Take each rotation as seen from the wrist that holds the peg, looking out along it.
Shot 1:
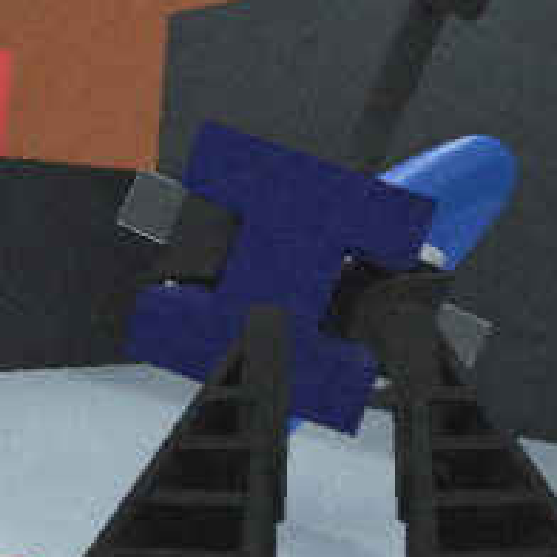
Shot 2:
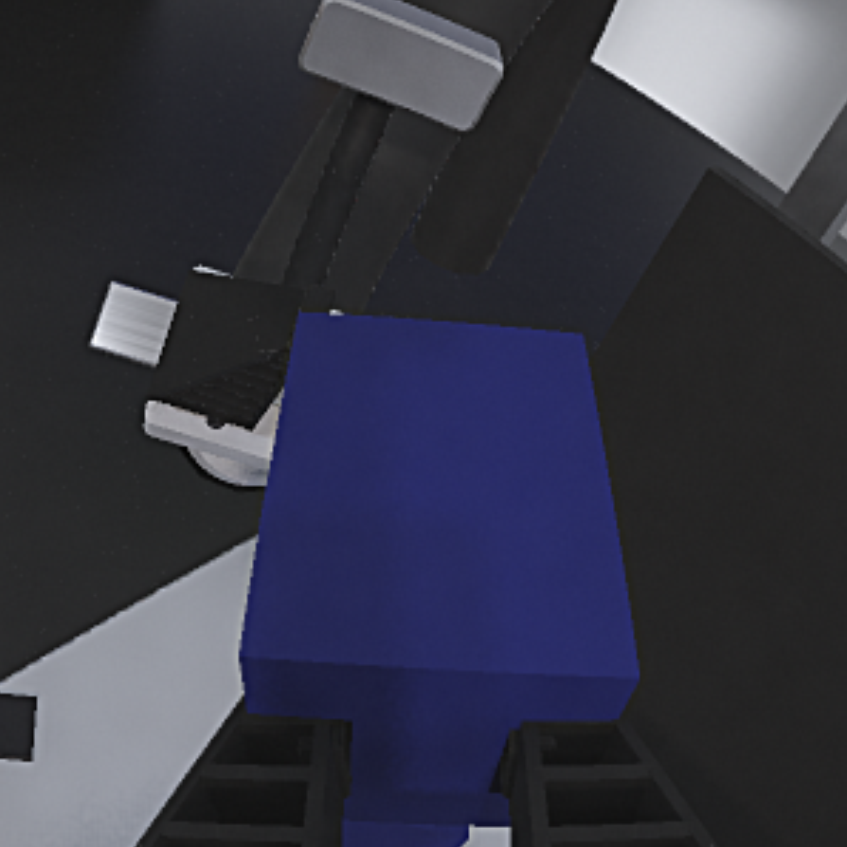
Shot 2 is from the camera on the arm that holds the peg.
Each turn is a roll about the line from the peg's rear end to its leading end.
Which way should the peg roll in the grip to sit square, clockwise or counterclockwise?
Counterclockwise
